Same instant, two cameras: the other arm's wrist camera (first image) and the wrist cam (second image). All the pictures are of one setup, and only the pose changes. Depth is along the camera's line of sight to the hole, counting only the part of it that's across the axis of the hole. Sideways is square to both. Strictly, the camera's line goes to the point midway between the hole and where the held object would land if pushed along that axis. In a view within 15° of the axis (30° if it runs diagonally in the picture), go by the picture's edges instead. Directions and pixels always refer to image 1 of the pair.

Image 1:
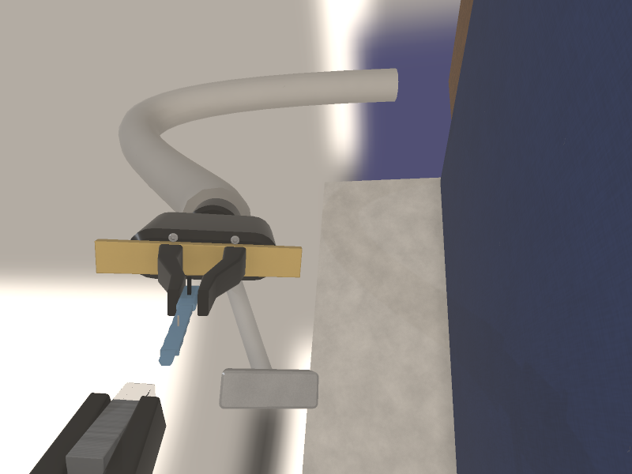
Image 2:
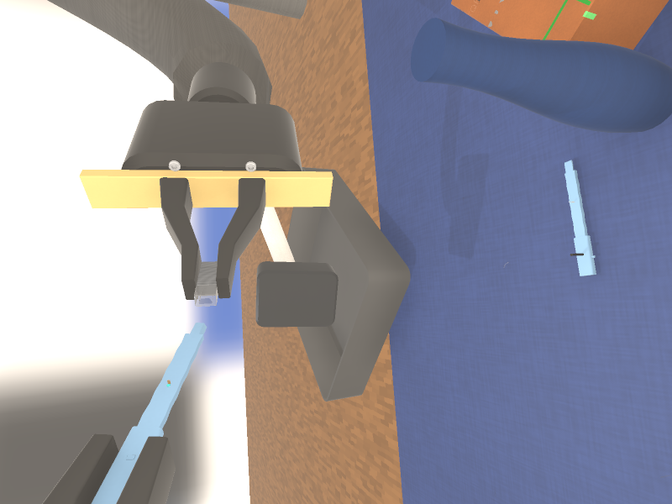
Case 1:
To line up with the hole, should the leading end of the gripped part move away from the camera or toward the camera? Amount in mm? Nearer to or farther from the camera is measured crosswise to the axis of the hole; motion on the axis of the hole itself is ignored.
Toward, 1.2 mm

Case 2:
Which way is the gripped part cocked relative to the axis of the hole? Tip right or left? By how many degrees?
Right, 9°

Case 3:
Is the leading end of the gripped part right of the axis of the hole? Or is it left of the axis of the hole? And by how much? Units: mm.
Right, 0.8 mm
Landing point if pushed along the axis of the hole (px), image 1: [142, 396]

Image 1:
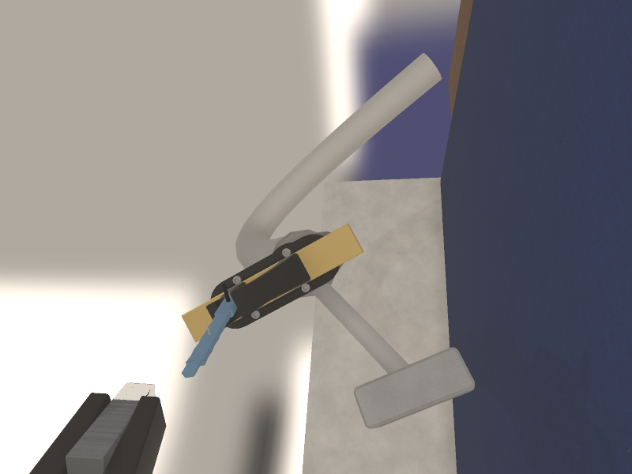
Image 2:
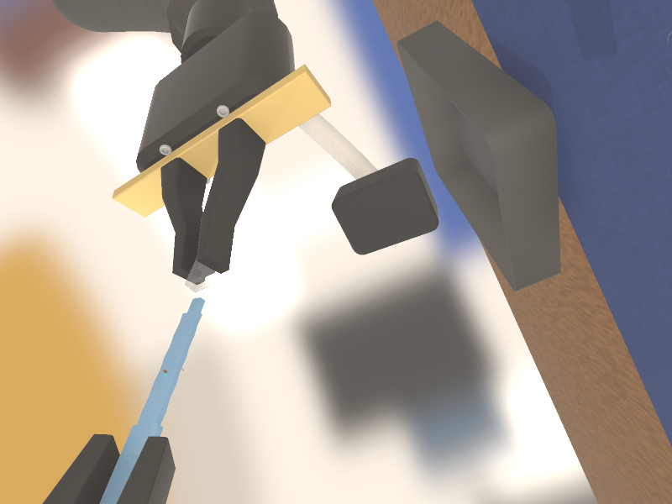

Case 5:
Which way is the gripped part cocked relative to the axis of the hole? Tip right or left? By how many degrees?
0°

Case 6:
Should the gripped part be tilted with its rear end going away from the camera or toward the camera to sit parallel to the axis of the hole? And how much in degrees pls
0°

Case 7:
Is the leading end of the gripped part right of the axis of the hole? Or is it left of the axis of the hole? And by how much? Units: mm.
Right, 8.2 mm
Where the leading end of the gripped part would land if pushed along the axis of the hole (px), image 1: [173, 401]

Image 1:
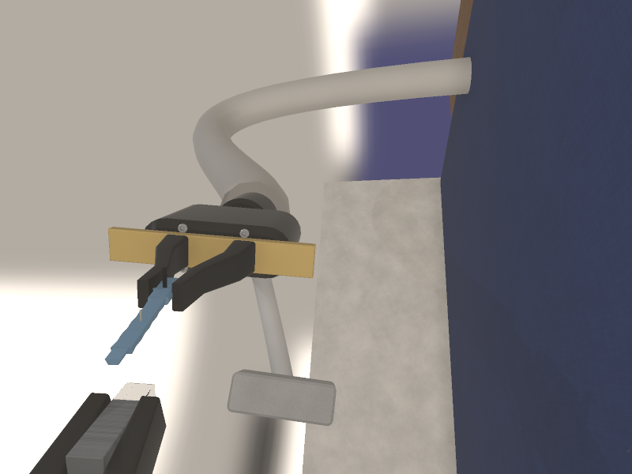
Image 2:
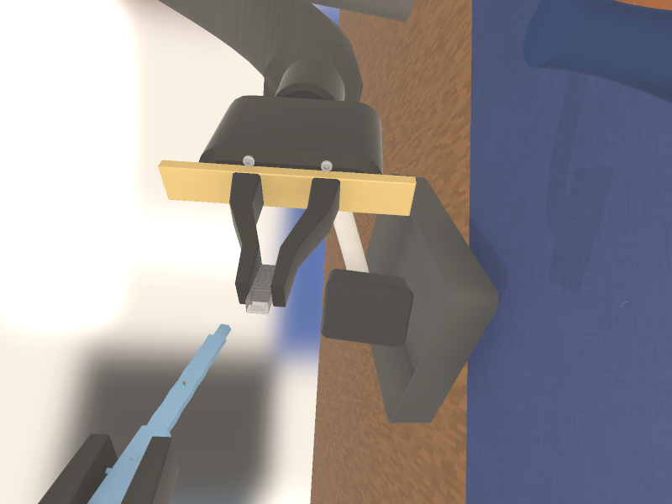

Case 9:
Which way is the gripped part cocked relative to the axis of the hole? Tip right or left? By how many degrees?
Right, 6°

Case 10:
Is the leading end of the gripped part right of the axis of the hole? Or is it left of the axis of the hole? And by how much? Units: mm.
Left, 10.5 mm
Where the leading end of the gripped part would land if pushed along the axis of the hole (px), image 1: [103, 372]
